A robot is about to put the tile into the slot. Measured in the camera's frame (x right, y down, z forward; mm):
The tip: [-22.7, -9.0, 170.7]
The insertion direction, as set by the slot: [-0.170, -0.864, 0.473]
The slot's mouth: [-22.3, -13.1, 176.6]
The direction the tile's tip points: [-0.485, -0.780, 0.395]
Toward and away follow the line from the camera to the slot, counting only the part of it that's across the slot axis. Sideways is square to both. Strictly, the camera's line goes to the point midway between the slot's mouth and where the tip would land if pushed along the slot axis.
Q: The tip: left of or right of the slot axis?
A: left
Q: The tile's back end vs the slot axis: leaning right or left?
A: right
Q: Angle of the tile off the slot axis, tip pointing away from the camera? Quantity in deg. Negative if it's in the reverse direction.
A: -1
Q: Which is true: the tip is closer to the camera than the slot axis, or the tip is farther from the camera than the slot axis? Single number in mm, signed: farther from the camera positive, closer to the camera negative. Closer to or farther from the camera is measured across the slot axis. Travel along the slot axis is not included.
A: -3
